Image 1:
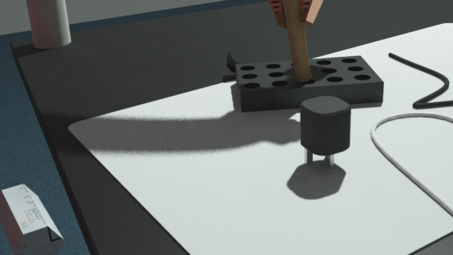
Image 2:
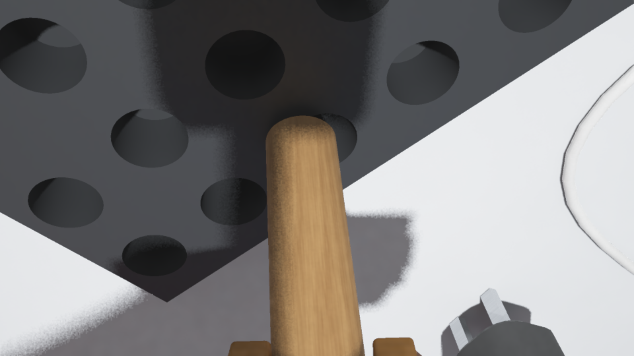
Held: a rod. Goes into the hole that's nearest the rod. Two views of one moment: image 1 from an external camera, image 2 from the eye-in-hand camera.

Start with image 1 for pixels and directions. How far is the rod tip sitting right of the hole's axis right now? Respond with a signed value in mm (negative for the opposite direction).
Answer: -4.5
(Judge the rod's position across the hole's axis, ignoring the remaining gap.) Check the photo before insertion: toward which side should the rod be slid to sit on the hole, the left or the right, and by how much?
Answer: The right, 4.5 mm
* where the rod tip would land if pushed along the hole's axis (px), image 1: [303, 80]
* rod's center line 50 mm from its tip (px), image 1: [296, 37]
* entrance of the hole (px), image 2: [322, 142]
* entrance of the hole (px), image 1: [307, 81]
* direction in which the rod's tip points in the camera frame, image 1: [0.20, 0.88, 0.44]
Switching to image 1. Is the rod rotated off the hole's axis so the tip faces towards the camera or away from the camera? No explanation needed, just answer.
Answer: away
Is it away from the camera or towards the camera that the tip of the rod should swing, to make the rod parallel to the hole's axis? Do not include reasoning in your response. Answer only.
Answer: towards
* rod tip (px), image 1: [303, 78]
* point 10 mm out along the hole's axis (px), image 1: [307, 73]
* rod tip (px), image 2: [300, 141]
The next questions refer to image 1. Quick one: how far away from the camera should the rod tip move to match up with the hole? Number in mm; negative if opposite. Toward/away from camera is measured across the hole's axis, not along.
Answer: -4.7
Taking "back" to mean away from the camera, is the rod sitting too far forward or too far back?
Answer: too far back
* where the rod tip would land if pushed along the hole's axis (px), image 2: [300, 138]
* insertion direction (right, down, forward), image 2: [-0.16, -0.67, 0.73]
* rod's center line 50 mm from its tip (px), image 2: [314, 313]
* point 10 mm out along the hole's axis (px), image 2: [329, 166]
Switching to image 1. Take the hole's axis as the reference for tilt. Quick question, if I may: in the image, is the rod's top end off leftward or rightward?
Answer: It is off 7.6° leftward.
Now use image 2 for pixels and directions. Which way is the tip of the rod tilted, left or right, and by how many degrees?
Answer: Right, 6.4 degrees
